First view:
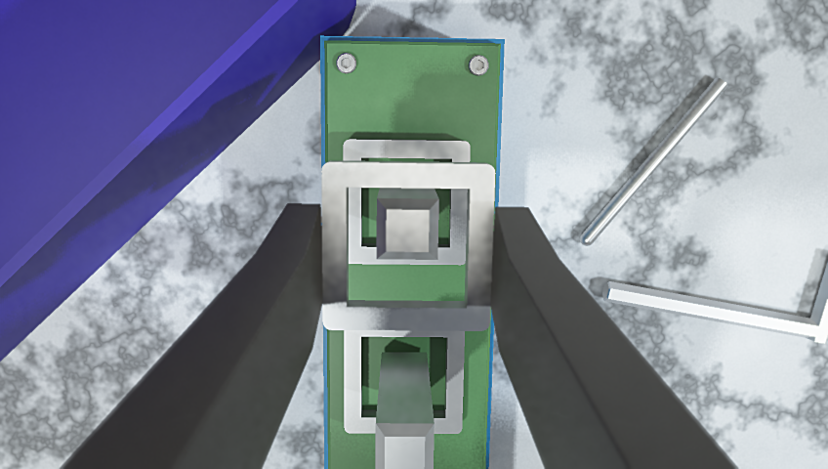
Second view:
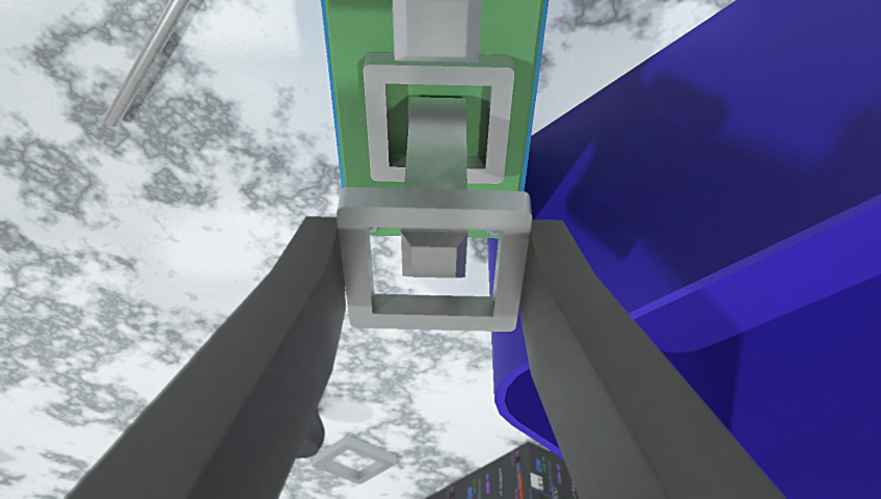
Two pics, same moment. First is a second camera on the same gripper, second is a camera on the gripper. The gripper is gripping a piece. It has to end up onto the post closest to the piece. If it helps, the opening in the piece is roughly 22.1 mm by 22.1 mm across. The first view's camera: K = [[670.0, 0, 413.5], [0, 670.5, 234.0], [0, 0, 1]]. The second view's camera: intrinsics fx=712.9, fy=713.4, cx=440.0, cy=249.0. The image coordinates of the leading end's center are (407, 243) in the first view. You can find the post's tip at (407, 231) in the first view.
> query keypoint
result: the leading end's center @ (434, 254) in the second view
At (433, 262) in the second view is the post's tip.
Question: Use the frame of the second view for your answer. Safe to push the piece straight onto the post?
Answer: Yes. It's lined up and straight, so push it straight on.
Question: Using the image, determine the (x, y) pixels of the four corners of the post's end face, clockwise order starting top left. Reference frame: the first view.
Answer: (386, 209), (429, 210), (428, 252), (386, 251)
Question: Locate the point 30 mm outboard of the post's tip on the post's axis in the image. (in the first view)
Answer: (409, 266)
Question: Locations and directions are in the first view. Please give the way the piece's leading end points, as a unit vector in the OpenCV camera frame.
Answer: [-0.02, -0.18, 0.98]
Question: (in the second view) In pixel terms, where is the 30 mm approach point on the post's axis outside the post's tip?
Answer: (429, 409)
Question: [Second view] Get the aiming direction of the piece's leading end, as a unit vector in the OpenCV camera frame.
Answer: [0.02, -0.72, 0.70]
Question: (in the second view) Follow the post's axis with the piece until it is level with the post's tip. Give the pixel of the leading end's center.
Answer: (434, 253)
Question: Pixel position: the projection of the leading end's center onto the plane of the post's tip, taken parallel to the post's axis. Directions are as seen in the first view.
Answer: (407, 243)
